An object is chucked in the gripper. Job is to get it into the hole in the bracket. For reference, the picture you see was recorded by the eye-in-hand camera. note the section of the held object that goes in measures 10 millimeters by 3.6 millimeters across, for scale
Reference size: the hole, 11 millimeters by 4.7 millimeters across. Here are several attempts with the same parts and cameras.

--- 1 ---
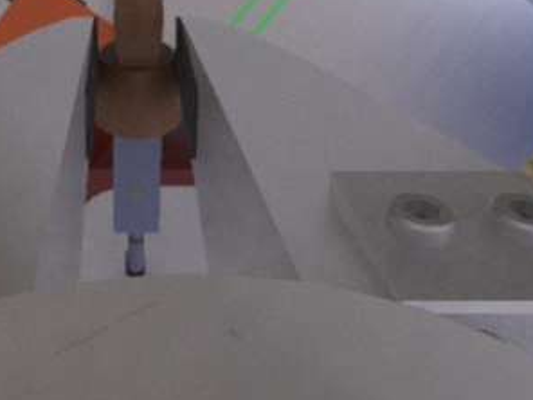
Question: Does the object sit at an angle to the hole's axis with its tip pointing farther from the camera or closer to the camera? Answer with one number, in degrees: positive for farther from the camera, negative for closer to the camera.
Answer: 0
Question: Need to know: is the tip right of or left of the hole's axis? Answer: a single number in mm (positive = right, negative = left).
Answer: 0.2
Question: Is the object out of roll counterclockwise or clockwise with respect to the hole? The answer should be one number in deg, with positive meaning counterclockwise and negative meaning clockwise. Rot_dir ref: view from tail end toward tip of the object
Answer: 0
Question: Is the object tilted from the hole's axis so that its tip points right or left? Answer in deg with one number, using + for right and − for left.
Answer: 0
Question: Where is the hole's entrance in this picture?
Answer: [135, 262]
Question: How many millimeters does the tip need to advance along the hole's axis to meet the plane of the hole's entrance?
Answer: 0.5 mm

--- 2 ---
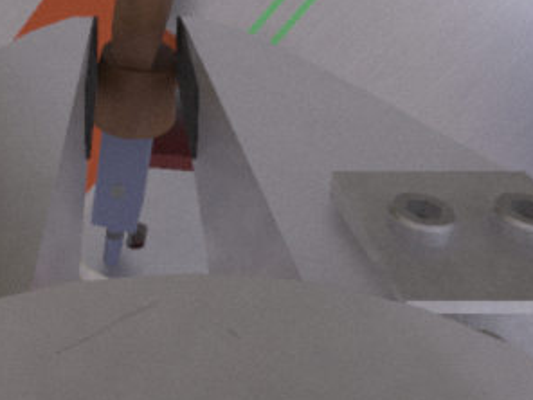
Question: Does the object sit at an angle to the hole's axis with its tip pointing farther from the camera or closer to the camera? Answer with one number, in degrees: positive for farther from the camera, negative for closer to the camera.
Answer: 2
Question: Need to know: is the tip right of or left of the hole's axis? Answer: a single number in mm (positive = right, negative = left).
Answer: -5.9
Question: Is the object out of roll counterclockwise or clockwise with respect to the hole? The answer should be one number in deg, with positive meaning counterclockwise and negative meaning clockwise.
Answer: -1
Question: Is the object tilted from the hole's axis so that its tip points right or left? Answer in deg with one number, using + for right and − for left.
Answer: -7
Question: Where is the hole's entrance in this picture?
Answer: [137, 235]
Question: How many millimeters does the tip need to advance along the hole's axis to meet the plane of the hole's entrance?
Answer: 0.4 mm

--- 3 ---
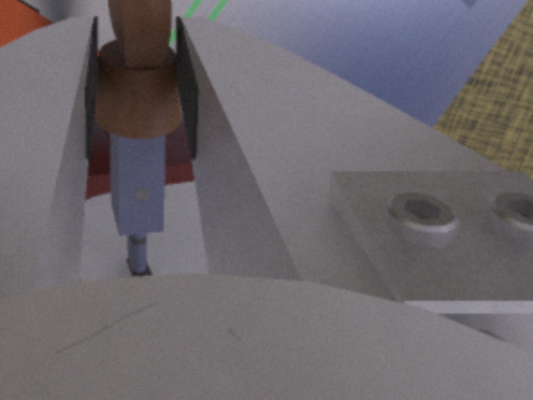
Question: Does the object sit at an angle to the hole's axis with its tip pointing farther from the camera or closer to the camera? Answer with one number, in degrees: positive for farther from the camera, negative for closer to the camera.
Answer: 0
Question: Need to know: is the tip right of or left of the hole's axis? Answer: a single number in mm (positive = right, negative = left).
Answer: -0.8
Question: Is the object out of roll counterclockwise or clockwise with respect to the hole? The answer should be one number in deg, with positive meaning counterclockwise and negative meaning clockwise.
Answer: -5
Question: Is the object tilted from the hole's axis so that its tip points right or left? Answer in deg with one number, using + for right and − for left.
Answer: 0
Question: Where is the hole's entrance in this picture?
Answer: [139, 269]
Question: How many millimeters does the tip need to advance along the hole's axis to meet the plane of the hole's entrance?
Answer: 0.2 mm

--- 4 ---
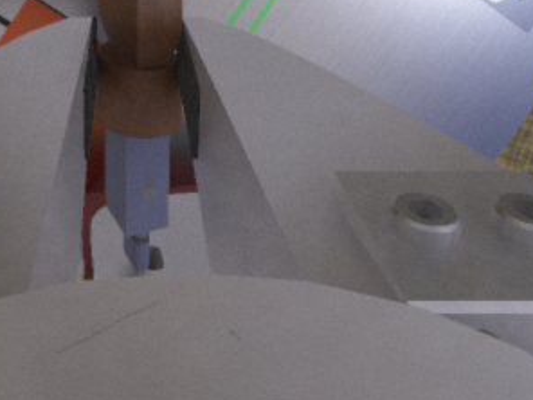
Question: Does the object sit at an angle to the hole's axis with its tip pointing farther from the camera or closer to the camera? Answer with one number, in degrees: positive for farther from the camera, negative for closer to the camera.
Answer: 7
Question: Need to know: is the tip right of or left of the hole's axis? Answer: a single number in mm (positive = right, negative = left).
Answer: -4.1
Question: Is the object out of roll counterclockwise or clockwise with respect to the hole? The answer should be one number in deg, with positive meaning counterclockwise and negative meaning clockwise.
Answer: 17
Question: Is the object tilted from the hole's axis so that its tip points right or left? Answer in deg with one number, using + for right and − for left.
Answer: -2
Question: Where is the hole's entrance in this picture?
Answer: [152, 257]
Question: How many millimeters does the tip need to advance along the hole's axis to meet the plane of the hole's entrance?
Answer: 1.8 mm

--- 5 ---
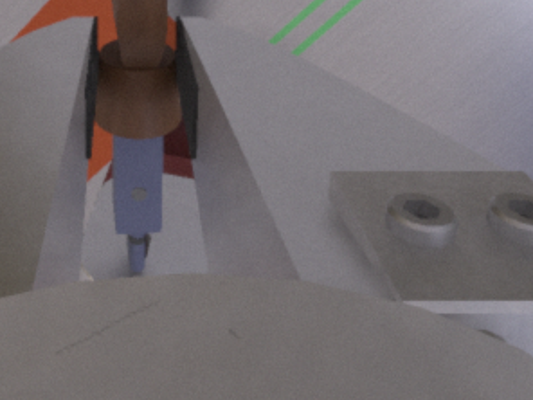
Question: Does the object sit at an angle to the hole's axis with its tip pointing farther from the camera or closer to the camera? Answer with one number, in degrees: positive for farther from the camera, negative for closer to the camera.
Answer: -2
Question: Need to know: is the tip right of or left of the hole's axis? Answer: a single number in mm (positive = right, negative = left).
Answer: -0.5
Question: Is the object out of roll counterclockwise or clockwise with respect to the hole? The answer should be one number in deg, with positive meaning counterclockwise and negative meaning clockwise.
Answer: 15
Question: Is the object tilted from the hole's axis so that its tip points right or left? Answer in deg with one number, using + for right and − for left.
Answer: 6
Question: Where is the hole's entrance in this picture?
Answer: [139, 245]
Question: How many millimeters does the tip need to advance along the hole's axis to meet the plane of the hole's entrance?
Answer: 0.5 mm

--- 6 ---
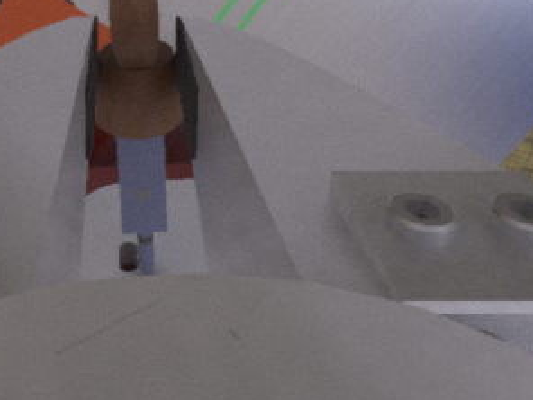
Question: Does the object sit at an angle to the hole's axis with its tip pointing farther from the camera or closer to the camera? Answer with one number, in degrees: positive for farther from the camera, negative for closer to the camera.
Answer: 0
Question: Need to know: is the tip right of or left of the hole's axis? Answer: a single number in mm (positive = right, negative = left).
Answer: 4.2
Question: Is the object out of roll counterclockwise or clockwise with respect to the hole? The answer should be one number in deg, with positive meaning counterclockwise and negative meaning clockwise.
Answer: 0
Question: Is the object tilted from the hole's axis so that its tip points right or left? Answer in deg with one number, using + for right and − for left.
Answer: 0
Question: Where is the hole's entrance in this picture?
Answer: [128, 256]
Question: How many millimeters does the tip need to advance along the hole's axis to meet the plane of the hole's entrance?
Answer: 0.1 mm

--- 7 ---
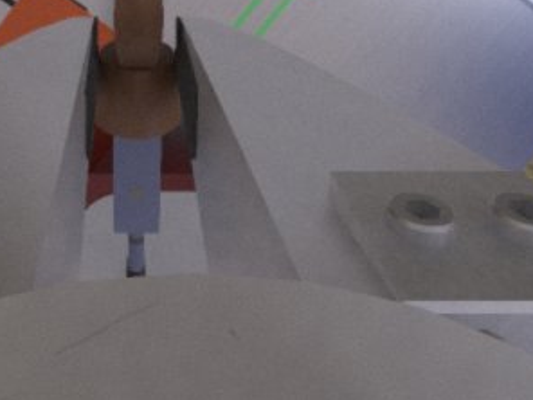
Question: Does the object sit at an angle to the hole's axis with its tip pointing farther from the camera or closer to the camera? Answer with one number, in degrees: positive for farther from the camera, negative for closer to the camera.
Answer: 0
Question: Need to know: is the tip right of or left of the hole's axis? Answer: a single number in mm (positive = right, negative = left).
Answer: 0.0
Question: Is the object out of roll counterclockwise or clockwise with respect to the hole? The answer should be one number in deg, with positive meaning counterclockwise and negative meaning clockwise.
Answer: 0
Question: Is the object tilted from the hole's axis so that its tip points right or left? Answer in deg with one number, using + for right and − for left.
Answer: 0
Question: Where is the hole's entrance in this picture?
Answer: [135, 267]
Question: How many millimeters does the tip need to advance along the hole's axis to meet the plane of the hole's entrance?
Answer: 2.3 mm

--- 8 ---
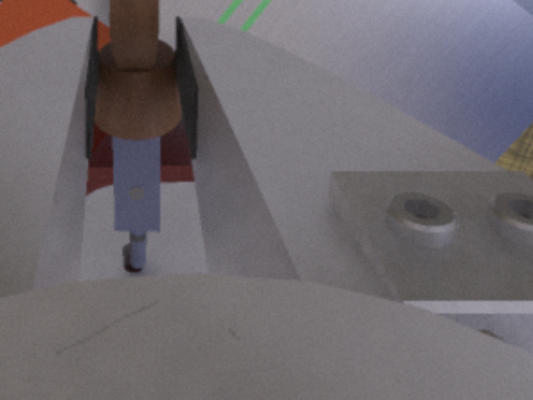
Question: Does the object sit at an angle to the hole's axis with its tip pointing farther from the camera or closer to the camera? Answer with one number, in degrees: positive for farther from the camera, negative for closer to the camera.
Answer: 2
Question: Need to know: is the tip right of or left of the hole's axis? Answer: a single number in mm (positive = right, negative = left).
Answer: 1.4
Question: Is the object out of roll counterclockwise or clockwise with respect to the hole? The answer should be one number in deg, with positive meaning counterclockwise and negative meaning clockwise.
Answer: -6
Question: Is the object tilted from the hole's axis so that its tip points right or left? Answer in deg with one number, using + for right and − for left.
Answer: 1
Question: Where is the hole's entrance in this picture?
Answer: [132, 257]
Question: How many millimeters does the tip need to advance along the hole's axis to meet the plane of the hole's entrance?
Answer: 0.3 mm
